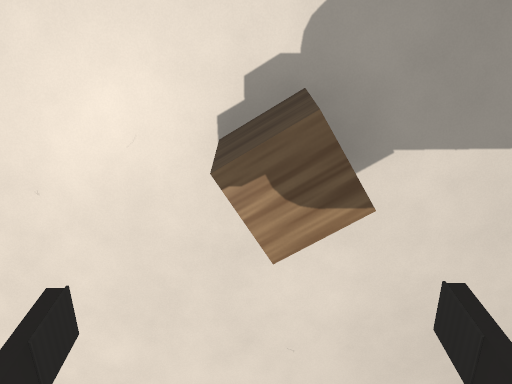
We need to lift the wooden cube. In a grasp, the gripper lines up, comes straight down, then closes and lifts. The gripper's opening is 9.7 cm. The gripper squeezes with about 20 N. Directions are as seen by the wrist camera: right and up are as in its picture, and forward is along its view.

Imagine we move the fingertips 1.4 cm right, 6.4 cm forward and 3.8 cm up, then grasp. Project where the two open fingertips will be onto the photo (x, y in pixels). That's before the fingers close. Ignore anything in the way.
(174, 176) and (406, 173)

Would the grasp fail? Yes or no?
No

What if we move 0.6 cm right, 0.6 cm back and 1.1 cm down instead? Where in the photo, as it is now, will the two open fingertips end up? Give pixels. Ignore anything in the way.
(88, 359) and (471, 354)

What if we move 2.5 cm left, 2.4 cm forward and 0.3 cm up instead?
(26, 280) and (327, 277)

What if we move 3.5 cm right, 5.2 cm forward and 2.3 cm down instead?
(220, 333) and (470, 330)
